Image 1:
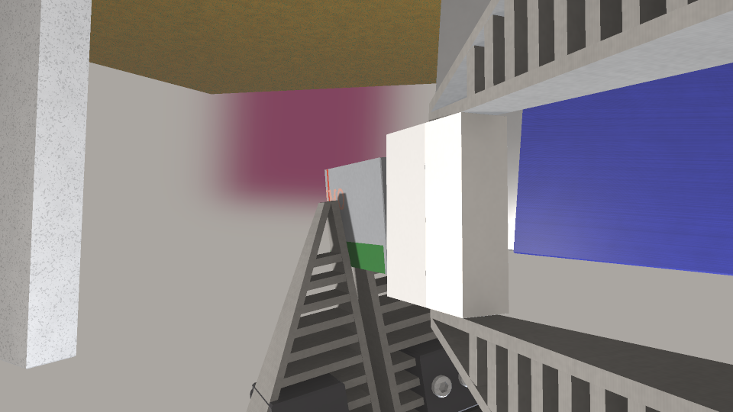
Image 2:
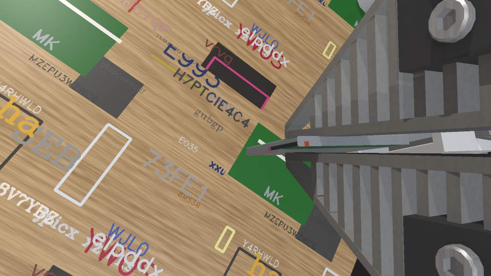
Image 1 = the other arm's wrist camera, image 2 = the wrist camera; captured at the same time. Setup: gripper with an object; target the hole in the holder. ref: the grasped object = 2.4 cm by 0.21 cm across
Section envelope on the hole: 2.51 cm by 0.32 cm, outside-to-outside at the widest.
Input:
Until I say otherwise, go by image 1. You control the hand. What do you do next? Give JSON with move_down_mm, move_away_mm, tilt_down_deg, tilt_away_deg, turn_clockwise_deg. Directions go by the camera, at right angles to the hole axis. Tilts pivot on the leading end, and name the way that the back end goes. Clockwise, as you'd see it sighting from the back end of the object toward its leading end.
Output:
{"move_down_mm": -0.1, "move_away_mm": 0.0, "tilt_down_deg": 0, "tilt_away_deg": 0, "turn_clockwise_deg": -4}
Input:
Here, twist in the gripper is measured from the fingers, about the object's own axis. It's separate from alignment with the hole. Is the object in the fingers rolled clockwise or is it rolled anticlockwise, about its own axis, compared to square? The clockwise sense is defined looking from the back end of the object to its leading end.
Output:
anticlockwise
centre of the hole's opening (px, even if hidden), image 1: (406, 215)
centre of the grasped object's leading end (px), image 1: (388, 215)
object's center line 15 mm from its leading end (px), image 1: (358, 215)
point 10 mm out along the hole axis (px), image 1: (382, 215)
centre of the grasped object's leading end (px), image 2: (371, 145)
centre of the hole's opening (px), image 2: (391, 145)
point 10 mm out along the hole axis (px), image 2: (364, 145)
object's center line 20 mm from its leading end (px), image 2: (311, 146)
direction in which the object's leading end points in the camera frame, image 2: [0.90, -0.01, 0.44]
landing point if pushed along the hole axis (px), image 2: (391, 144)
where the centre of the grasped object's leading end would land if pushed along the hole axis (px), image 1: (406, 215)
